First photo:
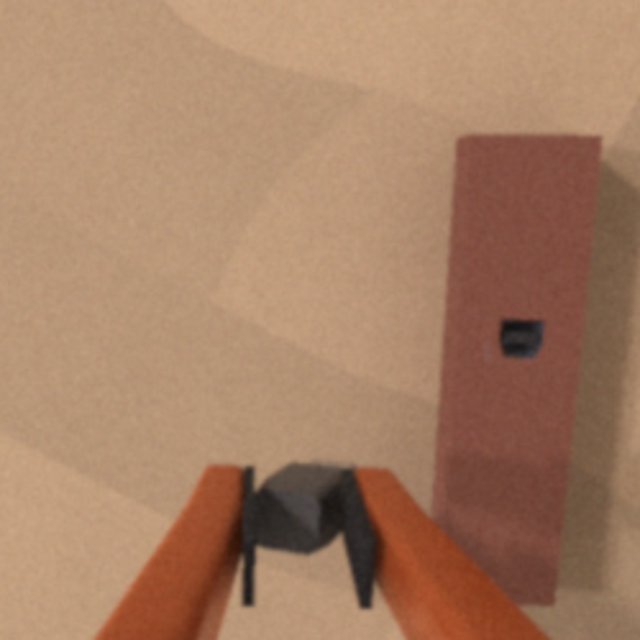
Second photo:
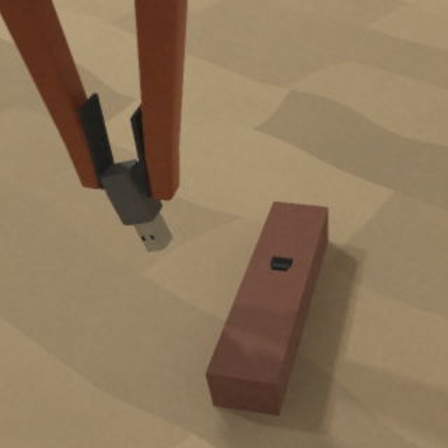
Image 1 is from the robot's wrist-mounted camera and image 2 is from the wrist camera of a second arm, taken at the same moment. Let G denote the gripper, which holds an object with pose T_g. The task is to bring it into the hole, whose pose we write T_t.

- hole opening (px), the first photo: (521, 338)
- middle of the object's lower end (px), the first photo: (335, 480)
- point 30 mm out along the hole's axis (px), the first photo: (561, 369)
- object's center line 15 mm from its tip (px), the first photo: (312, 499)
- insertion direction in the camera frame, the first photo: [0.09, -0.22, 0.97]
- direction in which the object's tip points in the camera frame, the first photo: [0.37, -0.12, 0.92]
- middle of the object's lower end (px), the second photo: (159, 245)
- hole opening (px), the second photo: (280, 264)
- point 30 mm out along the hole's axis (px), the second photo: (276, 200)
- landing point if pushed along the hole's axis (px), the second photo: (172, 293)
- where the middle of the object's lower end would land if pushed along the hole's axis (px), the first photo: (332, 443)
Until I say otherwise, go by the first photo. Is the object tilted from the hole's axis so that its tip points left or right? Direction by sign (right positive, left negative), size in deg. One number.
16
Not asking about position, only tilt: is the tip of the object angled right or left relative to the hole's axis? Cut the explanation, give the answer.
right
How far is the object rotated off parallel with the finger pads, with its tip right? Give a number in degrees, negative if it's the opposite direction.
20
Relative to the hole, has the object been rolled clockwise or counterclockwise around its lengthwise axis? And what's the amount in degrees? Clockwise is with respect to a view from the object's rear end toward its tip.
0 degrees
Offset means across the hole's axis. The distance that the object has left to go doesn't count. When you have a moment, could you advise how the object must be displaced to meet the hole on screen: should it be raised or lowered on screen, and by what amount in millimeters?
Raised, 23 mm
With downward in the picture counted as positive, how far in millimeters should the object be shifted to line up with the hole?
-23 mm
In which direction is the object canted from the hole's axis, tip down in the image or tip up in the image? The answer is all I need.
down
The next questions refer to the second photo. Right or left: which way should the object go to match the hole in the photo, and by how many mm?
Right, 42 mm
